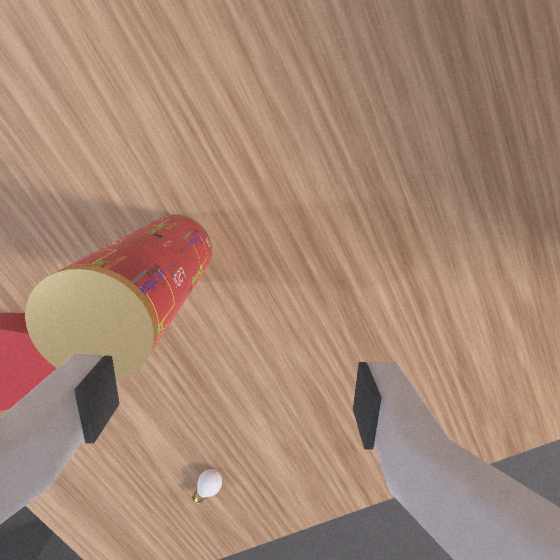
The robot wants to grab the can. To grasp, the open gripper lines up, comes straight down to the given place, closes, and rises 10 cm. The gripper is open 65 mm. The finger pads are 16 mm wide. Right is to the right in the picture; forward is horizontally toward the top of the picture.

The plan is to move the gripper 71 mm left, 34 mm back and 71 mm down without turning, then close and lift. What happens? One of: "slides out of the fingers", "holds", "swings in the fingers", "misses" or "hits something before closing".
slides out of the fingers

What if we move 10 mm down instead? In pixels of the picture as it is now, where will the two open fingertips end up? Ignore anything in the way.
(131, 359) and (348, 365)

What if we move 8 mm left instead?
(85, 380) and (324, 386)

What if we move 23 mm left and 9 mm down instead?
(51, 361) and (270, 367)

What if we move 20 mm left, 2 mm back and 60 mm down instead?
(133, 299) and (282, 303)

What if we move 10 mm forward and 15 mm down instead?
(133, 321) and (347, 327)

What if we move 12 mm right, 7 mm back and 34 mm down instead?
(193, 340) and (367, 344)

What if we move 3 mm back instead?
(118, 389) and (354, 394)

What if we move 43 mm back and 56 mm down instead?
(185, 384) and (323, 387)
